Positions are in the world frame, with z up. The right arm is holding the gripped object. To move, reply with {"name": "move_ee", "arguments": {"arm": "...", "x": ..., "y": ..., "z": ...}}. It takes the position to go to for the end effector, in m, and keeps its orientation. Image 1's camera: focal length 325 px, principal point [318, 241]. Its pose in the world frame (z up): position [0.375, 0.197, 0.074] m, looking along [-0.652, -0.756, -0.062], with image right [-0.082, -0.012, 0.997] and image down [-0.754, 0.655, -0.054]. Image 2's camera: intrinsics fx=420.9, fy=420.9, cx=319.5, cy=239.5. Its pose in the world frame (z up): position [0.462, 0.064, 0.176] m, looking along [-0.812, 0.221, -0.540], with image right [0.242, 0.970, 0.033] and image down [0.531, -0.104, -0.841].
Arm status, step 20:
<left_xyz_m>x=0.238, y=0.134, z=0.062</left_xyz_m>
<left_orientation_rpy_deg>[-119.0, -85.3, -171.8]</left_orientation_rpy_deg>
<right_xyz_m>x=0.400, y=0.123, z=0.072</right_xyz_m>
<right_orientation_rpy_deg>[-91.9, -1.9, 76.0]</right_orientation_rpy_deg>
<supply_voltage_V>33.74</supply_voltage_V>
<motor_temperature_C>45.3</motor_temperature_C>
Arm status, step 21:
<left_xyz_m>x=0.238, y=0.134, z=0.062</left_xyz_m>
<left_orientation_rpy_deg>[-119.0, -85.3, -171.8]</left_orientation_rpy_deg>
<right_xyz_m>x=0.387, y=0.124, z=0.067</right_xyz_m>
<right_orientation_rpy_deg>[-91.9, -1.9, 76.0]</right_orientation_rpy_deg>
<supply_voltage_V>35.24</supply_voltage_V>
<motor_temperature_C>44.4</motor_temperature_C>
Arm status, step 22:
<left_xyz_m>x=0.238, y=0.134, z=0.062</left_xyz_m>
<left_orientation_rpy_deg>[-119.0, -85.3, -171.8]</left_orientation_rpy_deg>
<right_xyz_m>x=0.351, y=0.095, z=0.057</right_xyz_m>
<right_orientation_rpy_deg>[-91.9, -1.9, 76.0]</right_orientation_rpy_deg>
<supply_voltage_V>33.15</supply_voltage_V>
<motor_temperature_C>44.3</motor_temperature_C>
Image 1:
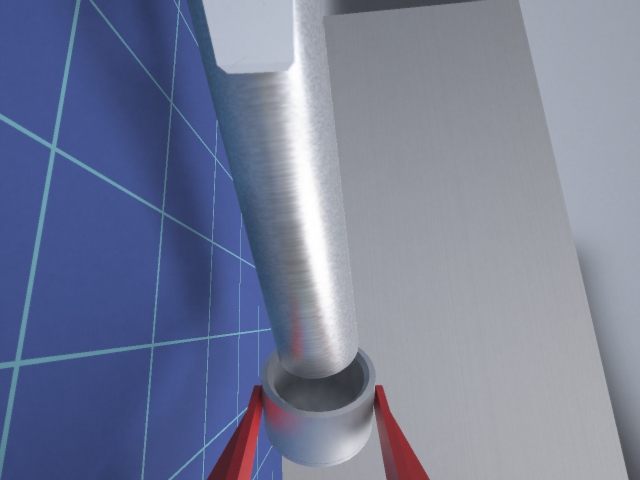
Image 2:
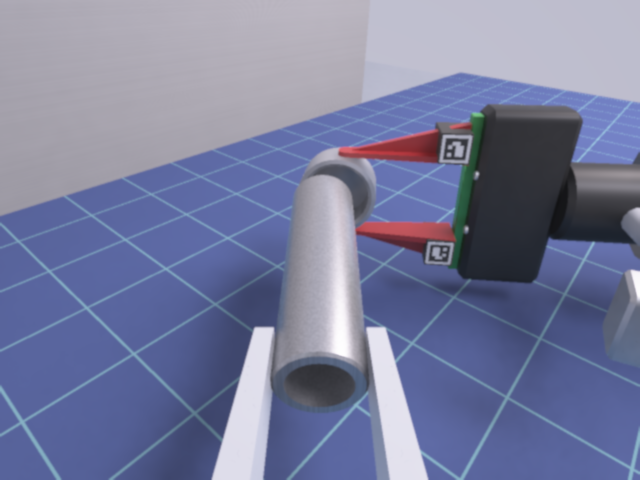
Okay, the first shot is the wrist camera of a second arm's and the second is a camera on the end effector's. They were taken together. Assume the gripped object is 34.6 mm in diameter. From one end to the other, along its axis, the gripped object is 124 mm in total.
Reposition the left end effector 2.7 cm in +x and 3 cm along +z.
{"name": "move_ee", "arguments": {"arm": "left", "x": 0.265, "y": 0.134, "z": 0.092}}
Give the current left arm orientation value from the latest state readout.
[-119.0, -85.3, -171.8]
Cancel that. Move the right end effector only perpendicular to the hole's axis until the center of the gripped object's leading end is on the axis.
{"name": "move_ee", "arguments": {"arm": "right", "x": 0.354, "y": 0.102, "z": 0.057}}
